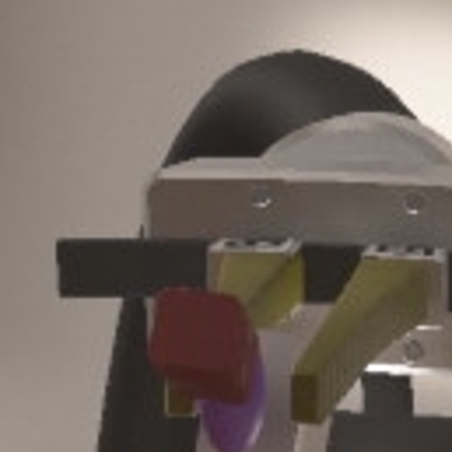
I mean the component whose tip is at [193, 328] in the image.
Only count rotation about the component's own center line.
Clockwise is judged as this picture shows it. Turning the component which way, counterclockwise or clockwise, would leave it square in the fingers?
Counterclockwise
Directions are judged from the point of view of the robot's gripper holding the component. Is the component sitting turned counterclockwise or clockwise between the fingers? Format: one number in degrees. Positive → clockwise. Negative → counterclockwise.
-6
